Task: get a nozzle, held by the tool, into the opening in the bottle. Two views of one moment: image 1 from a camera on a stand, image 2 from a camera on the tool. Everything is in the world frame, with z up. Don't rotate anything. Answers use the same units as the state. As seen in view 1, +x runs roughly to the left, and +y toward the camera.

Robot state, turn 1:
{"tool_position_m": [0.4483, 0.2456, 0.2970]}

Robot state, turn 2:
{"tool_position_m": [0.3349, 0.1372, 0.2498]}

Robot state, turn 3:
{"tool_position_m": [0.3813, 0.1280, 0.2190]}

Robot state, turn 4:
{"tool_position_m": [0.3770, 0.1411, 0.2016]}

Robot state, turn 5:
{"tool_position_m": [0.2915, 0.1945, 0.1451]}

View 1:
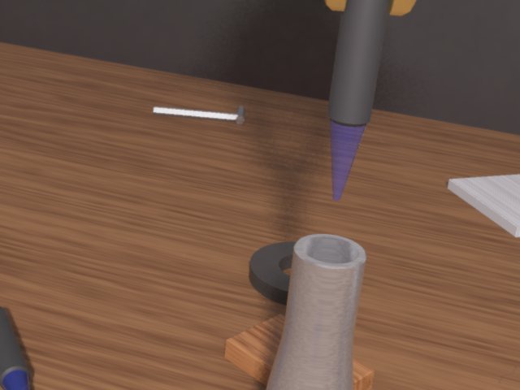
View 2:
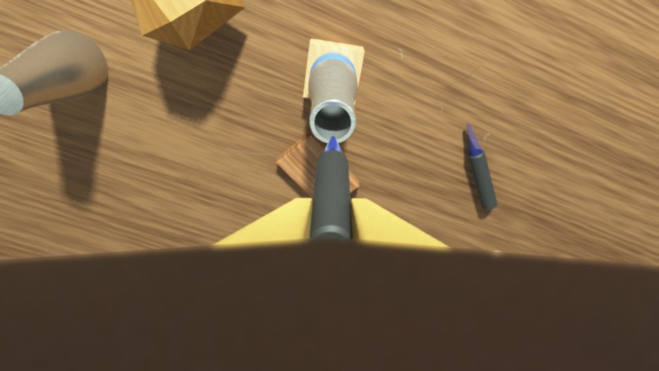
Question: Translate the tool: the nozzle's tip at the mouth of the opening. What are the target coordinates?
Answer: [0.2912, 0.1952, 0.1316]
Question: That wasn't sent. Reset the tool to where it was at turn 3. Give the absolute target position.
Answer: [0.3813, 0.1280, 0.2190]
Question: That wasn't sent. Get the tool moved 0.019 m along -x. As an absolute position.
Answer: [0.2725, 0.1945, 0.1451]
